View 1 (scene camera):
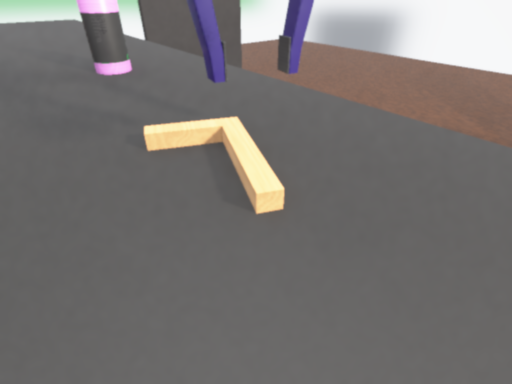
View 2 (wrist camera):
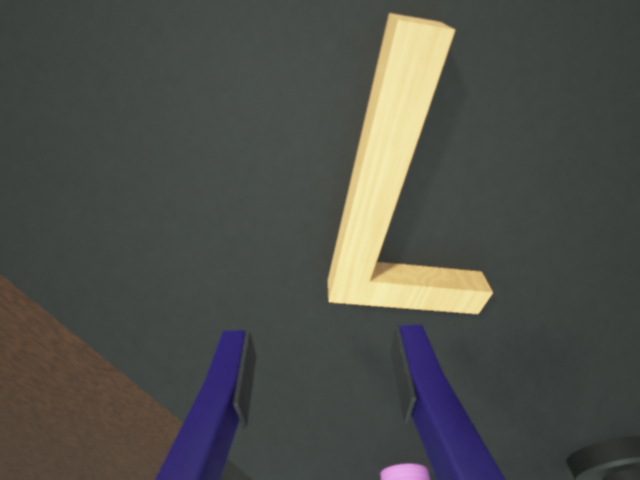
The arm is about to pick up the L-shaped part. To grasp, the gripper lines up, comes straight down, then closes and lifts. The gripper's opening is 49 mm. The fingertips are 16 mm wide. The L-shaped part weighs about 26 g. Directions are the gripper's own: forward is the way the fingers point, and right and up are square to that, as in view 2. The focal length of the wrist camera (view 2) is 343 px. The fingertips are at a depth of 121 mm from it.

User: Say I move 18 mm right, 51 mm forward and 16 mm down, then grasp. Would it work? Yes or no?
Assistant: No

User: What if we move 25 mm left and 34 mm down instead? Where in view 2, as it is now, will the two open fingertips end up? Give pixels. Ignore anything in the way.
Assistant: (206, 392) and (324, 388)

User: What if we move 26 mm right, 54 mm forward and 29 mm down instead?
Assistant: (324, 284) and (417, 281)

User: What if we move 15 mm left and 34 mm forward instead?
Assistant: (229, 275) and (343, 271)

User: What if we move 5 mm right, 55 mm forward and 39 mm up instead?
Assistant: (270, 169) and (391, 165)

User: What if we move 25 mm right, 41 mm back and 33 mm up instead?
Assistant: (327, 421) and (570, 413)

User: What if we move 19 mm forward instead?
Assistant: (259, 301) and (383, 297)

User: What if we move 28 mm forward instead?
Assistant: (262, 285) and (380, 281)

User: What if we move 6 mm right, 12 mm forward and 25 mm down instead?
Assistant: (278, 352) and (394, 348)
